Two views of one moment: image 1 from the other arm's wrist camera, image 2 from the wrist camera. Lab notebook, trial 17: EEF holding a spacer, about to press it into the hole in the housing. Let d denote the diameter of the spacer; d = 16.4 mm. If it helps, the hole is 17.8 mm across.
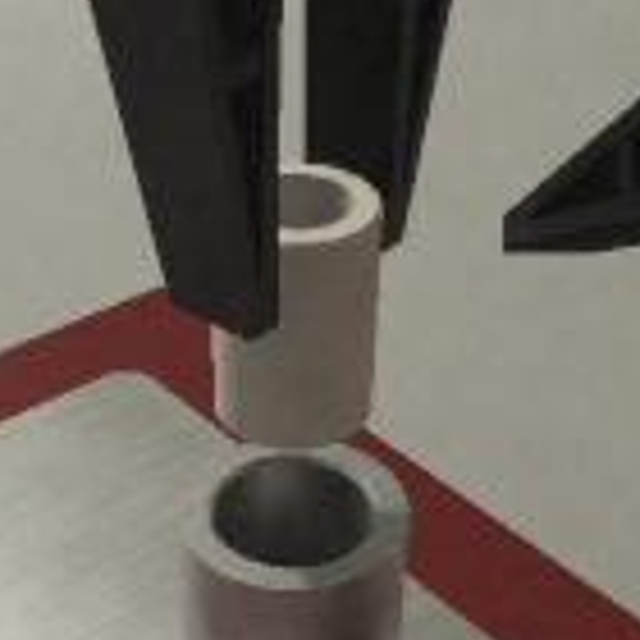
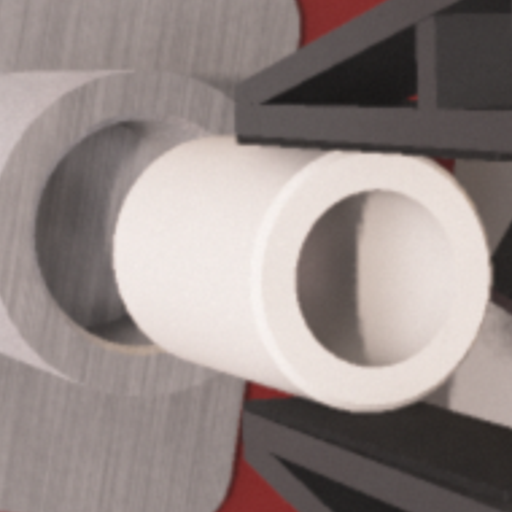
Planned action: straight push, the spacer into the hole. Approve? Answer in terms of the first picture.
Yes. It's lined up and straight, so push it straight in.
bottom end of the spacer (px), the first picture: (293, 400)
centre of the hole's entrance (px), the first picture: (293, 508)
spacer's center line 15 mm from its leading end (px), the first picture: (295, 277)
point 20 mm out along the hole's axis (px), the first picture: (295, 359)
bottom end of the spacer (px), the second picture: (221, 250)
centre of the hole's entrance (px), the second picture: (145, 233)
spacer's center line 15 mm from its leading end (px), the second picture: (314, 267)
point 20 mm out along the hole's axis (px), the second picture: (249, 252)
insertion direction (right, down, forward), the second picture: [-0.27, 0.00, 0.96]
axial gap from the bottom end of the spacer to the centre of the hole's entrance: 15 mm
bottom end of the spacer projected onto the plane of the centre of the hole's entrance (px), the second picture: (145, 236)
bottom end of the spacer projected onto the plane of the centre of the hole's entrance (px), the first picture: (292, 509)

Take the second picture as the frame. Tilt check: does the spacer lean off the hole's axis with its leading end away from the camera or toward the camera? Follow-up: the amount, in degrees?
0 degrees
